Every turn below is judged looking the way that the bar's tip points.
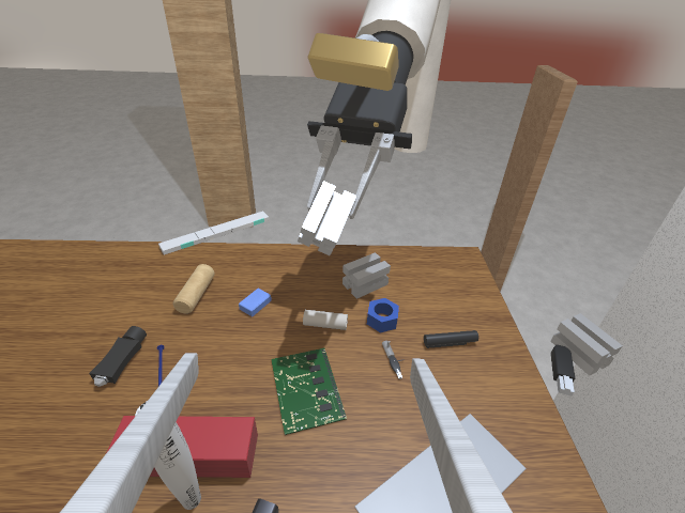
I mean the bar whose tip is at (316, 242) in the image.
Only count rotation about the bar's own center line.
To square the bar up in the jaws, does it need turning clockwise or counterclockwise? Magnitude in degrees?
Clockwise, 21.4°
